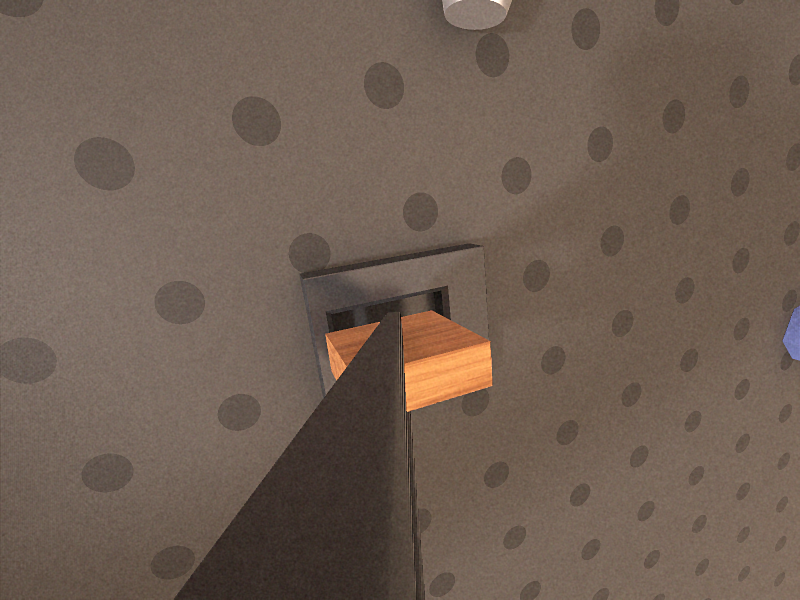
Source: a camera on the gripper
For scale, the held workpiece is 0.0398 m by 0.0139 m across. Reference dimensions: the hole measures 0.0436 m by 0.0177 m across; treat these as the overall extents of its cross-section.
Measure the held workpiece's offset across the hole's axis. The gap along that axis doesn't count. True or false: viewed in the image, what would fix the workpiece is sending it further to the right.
True
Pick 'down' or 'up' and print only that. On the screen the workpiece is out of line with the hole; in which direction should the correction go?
up
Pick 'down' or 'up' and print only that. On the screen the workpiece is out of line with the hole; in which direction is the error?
down
